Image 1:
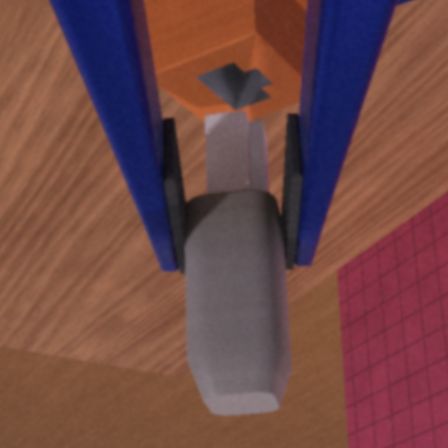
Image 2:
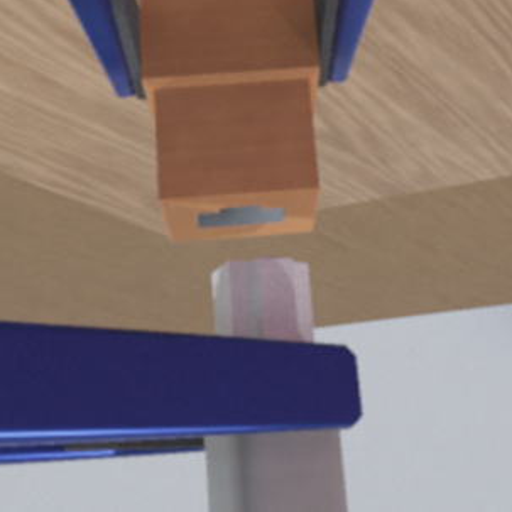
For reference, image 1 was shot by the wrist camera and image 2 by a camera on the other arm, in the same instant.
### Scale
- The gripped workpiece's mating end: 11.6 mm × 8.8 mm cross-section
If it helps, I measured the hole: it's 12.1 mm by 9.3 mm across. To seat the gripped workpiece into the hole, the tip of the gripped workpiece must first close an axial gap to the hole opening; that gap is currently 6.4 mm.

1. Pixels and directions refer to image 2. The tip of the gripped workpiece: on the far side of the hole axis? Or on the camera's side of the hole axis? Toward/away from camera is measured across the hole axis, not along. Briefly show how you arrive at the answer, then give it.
Image 2: tip at [259, 266], hole at [240, 218]
Image 1: tip at [231, 130], hole at [234, 87]
Let g be the gap along the axis, d the offset away from image 2's camera, and s the offset to the right in image 2
s ≈ 2.1 mm
In image 2 it looks 6.8 mm out along the axis: 0.96 g + 0.27 d = 6.8
In image 1 it looks -0.8 mm across the axis (right is positive): -0.86 d + 0.51 s = -0.8
Solving: g = 6.5 mm, d = 2.2 mm
=> Far side
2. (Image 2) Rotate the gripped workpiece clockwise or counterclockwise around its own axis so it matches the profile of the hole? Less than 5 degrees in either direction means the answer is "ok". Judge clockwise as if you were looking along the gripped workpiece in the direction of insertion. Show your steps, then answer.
Across its tip, its midline runs from [220, 265] to [297, 267]
Matched to the hole, that would run from [217, 269] to [301, 263]
So it's rolled about 23° clockwise
=> Counterclockwise
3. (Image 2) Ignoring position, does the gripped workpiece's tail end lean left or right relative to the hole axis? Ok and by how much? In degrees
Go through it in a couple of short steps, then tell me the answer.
Tip at [259, 266]
30 mm back along its center line: [276, 500]
If it were straight, that would be at [276, 500]
The difference has a component of 0.0 px right
At about 7.88 px/mm, that's 0.0 / 7.88 = 0.0 mm
Its tail end leans asin(0.0 / 30) = 0° that way
=> 0 degrees
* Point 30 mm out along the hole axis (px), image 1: [241, 254]
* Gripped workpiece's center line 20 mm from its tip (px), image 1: [235, 241]
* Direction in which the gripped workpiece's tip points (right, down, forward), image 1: [-0.04, -0.91, 0.41]
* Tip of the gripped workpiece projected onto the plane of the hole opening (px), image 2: [256, 221]
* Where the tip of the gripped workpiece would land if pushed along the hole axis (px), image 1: [229, 97]
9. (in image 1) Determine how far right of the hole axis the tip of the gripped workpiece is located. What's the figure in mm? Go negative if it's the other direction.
-0.8
